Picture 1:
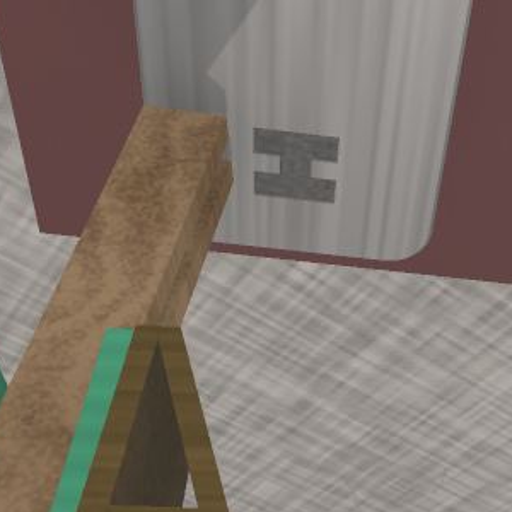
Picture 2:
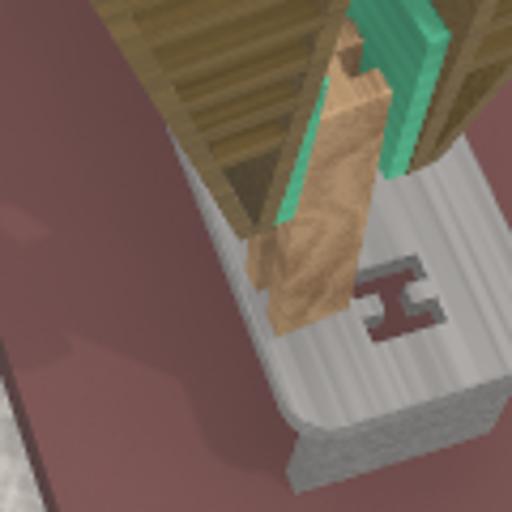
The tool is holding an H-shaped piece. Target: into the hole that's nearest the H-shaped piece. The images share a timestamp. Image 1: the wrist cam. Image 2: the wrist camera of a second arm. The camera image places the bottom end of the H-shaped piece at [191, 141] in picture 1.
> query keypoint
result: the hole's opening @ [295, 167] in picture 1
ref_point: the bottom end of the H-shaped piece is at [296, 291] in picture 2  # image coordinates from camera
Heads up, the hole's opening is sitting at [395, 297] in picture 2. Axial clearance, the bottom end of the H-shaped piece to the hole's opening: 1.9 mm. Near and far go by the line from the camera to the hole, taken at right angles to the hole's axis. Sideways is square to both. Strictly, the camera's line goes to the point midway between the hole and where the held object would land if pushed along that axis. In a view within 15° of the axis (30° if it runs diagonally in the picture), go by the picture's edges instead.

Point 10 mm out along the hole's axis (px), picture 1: [285, 227]
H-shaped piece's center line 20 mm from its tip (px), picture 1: [134, 276]
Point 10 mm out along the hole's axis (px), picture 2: [411, 254]
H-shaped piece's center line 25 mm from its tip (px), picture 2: [311, 192]
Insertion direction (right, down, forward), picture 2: [0.00, 0.64, 0.77]
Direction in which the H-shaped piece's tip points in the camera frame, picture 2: [0.08, 0.58, 0.81]
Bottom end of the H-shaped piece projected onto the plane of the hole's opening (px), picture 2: [294, 299]
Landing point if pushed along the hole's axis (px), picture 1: [194, 130]

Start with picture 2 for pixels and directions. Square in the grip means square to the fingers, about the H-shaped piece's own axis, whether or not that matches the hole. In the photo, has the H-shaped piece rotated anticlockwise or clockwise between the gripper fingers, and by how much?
It has rotated 3° clockwise between the fingers.

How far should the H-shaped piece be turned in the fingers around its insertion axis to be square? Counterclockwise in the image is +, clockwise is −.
3°

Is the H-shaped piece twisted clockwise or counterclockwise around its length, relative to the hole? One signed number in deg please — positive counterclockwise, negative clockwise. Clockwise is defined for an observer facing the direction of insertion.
4

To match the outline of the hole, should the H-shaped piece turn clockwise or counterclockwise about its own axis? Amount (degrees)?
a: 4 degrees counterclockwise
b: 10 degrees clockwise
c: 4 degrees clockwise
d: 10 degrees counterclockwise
c

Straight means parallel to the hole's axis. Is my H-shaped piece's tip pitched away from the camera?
Yes.

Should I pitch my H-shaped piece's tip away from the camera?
No.

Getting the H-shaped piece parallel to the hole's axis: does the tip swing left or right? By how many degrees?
3 degrees left

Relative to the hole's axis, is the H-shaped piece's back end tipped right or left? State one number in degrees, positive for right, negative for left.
-3

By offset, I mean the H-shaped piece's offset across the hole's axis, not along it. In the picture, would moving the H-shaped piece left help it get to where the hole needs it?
No

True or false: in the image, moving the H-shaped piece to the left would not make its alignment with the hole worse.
False

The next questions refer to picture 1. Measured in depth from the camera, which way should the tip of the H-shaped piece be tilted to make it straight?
Away from the camera

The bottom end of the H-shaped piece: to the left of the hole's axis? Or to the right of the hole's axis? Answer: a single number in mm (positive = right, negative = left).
-11.2

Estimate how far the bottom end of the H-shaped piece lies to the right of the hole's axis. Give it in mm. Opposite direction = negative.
-11.2
